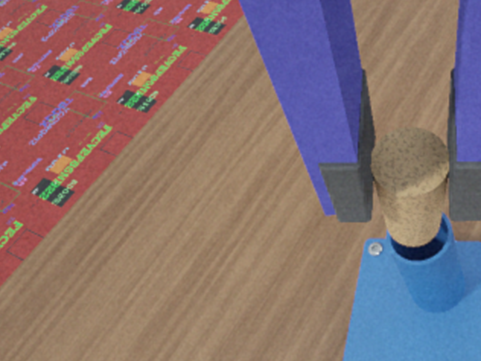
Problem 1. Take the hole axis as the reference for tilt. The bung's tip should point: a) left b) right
b

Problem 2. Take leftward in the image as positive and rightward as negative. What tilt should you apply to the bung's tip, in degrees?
-7°

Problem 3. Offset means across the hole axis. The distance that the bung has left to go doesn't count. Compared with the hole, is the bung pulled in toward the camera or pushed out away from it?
Pulled in

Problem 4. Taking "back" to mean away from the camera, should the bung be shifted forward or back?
back

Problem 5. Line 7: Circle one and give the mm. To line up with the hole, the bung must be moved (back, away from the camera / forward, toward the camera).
Back, away from the camera, 0.9 mm

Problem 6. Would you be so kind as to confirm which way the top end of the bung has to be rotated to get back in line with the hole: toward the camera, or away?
Away

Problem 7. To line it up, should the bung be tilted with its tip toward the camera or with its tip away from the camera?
Tilt it 8° with its tip toward the camera.
